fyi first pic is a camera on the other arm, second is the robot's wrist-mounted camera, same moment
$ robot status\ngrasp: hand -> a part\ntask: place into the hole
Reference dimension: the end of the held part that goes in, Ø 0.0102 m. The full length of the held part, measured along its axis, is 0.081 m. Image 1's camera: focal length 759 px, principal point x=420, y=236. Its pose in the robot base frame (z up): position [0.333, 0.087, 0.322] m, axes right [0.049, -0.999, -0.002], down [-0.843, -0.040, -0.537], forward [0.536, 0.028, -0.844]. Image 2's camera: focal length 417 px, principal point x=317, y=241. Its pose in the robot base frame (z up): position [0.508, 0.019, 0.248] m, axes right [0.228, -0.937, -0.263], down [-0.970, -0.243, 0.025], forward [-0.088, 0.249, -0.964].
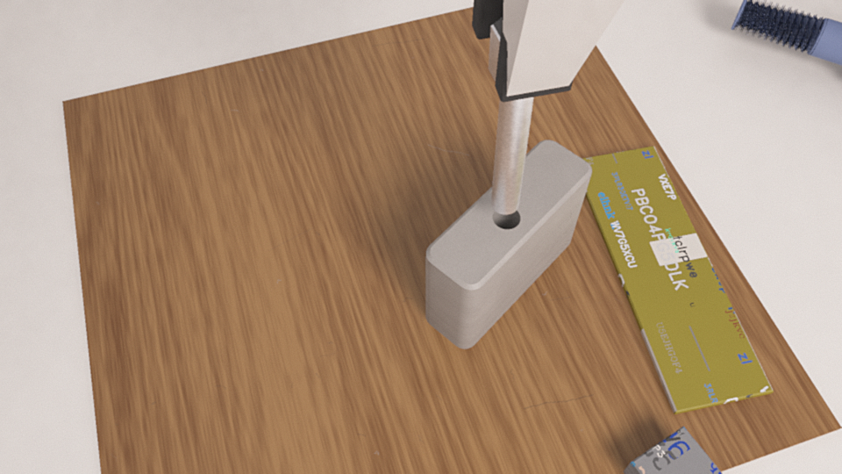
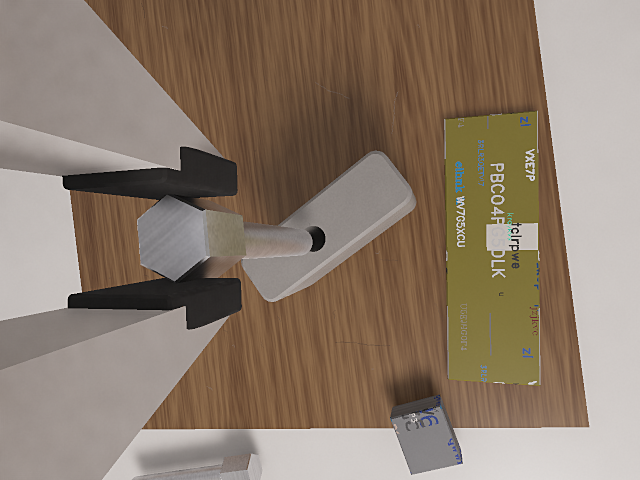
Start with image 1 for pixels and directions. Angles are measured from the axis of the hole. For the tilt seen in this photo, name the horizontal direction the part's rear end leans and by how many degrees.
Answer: Left, 2°
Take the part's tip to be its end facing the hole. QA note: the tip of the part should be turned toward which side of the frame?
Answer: Left
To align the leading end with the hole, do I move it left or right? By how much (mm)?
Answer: 1.4 mm right
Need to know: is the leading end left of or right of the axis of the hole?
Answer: left
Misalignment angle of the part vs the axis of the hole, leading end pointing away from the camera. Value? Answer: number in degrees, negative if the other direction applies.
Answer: -2
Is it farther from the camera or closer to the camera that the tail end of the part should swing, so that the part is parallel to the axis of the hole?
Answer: closer
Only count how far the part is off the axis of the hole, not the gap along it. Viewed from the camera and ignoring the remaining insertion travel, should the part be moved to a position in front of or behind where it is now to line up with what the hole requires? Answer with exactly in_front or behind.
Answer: behind
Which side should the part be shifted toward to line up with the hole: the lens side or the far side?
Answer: the far side
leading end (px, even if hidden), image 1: x=504, y=204
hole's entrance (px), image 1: x=506, y=217
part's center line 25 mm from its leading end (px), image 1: x=509, y=159
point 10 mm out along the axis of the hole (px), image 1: x=509, y=202
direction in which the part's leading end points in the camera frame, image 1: [0.03, 0.56, 0.82]
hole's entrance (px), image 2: x=312, y=238
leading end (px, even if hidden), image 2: x=300, y=242
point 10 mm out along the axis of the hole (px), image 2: x=305, y=239
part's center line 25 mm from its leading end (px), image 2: x=275, y=241
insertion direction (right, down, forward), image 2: [0.26, -0.03, 0.96]
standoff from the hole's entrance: 10.8 mm
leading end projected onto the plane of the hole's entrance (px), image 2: x=308, y=241
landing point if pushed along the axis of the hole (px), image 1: x=502, y=220
